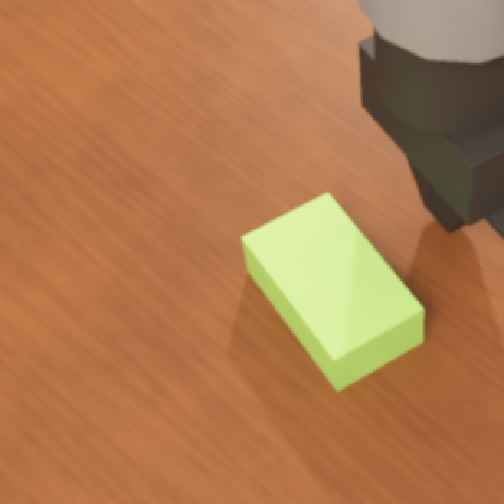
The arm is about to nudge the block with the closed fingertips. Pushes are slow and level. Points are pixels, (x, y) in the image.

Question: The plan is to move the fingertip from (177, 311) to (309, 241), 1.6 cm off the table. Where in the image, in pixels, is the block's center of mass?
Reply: (332, 289)

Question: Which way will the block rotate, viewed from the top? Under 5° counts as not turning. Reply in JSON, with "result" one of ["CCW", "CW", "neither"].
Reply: {"result": "CW"}
